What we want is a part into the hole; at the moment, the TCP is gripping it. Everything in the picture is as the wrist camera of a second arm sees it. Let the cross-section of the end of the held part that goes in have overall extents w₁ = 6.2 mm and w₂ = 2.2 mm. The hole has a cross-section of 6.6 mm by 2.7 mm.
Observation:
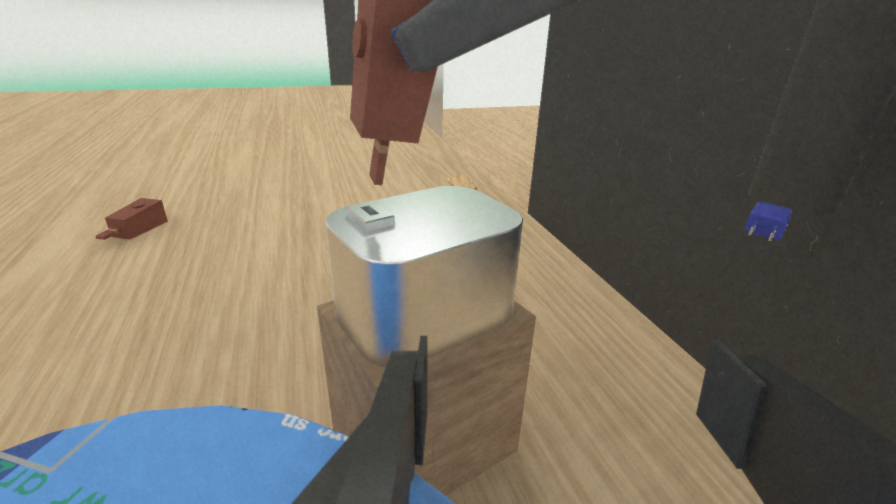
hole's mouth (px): [369, 210]
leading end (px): [375, 180]
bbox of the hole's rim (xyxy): [359, 205, 379, 215]
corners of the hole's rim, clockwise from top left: [359, 207], [368, 205], [379, 213], [370, 215]
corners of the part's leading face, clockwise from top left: [369, 175], [376, 176], [382, 185], [374, 185]
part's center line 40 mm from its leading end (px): [401, 18]
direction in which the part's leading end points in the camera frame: [-0.23, 0.85, 0.48]
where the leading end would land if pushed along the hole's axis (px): [377, 208]
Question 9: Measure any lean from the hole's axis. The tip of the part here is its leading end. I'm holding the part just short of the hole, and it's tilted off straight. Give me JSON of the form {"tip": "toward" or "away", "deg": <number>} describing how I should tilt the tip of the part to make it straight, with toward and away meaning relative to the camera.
{"tip": "toward", "deg": 3}
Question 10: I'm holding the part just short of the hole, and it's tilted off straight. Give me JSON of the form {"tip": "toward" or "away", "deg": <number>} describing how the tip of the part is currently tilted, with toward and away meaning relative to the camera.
{"tip": "away", "deg": 3}
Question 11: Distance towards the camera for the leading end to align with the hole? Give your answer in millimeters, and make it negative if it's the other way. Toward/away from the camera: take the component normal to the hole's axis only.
1.0
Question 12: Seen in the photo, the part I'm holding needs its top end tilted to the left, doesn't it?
Yes
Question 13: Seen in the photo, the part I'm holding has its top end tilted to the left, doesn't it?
No
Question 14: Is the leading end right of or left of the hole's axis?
right
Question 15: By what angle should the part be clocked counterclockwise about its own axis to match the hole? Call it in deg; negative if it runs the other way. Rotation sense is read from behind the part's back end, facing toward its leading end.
13
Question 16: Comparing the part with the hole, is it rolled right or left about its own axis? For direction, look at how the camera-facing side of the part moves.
left
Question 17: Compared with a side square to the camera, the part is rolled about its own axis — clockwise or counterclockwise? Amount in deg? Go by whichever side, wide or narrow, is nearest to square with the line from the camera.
counterclockwise, 17°
